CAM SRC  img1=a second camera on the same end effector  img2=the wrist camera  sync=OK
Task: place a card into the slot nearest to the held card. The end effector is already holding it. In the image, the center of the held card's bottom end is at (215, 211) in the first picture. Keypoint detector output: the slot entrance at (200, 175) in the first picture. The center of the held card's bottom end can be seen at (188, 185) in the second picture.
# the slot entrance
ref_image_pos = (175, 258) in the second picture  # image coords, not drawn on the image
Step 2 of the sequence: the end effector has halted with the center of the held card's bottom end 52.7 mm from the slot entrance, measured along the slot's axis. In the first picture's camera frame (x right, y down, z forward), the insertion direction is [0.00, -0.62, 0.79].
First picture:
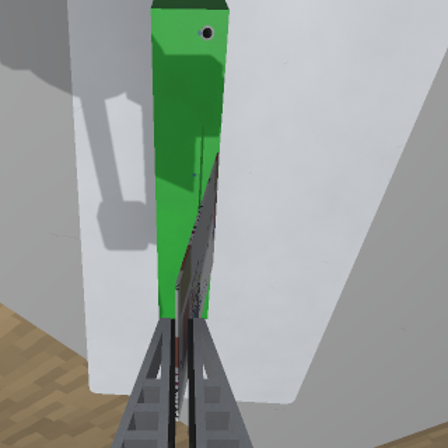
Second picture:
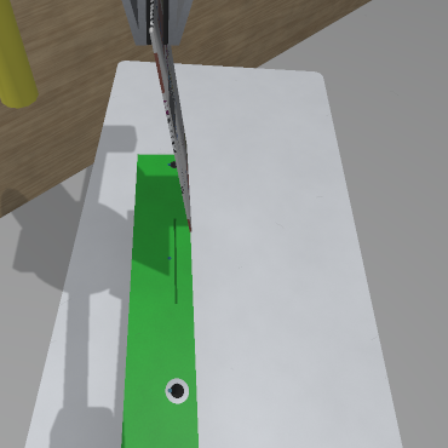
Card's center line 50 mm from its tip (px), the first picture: (197, 282)
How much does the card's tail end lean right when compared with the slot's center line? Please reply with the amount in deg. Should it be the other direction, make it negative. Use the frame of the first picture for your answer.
-10
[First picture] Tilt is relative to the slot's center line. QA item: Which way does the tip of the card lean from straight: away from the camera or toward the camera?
The tip leans 5° away from the camera.
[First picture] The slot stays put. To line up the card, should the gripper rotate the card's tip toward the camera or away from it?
Rotate the tip 5° toward the camera.
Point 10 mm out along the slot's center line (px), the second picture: (176, 249)
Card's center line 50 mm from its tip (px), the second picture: (171, 92)
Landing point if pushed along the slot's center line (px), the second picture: (182, 242)
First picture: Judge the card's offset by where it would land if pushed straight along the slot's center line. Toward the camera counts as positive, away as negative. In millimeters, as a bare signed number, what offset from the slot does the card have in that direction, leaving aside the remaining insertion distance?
10
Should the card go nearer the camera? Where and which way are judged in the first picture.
No
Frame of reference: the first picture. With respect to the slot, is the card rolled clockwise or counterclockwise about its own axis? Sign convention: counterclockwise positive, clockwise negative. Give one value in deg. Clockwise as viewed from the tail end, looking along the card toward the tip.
1
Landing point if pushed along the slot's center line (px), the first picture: (209, 157)
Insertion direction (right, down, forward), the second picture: [0.00, 0.53, 0.85]
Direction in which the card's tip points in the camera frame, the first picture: [0.18, -0.56, 0.81]
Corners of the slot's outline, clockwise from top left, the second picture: (173, 219), (176, 219), (177, 302), (174, 302)
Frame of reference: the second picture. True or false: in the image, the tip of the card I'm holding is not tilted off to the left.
True
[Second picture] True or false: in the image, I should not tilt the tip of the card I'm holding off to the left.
False
